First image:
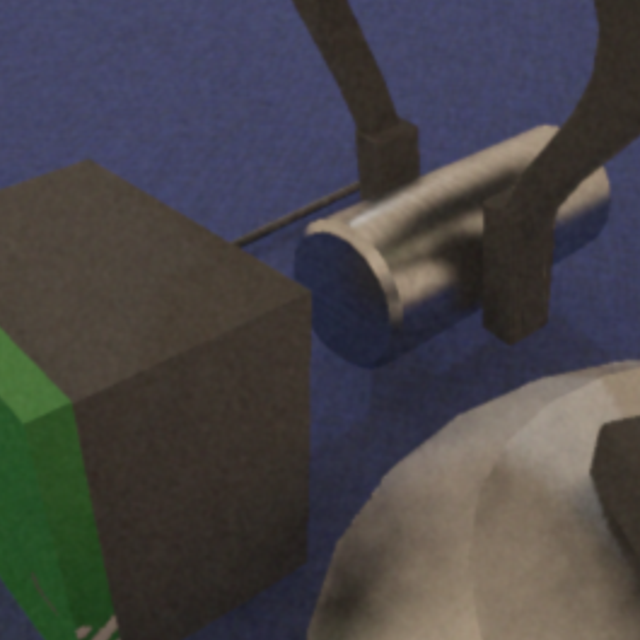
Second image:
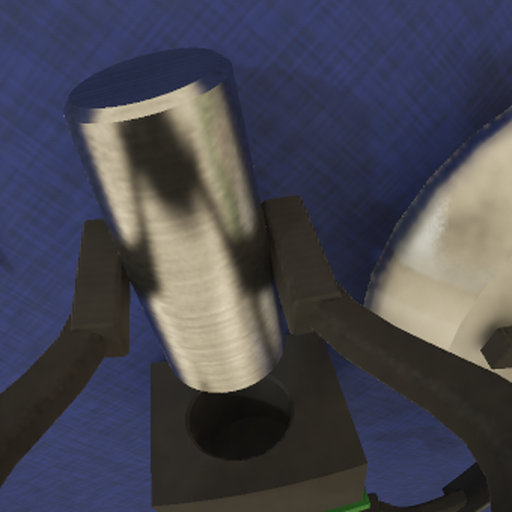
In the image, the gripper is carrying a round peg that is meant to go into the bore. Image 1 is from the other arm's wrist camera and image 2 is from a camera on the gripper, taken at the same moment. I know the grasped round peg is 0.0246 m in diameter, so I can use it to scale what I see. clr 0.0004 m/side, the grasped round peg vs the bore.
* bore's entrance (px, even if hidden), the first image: [188, 352]
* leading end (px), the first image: [339, 298]
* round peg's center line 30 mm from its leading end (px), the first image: [465, 235]
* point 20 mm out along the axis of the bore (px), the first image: [297, 300]
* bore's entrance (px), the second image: [238, 413]
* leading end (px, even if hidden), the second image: [227, 346]
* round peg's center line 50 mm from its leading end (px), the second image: [161, 135]
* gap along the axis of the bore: 27 mm
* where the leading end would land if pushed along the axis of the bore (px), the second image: [247, 406]
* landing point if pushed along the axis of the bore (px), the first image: [198, 368]
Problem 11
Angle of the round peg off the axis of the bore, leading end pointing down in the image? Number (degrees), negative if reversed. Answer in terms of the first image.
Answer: 0
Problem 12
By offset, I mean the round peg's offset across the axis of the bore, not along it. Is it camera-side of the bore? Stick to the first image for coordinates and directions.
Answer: Yes.
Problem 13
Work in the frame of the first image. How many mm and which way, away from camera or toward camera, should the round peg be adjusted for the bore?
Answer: 1 mm away from the camera.
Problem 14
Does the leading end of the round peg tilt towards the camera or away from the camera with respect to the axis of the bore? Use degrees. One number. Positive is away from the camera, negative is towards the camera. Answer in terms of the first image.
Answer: 0
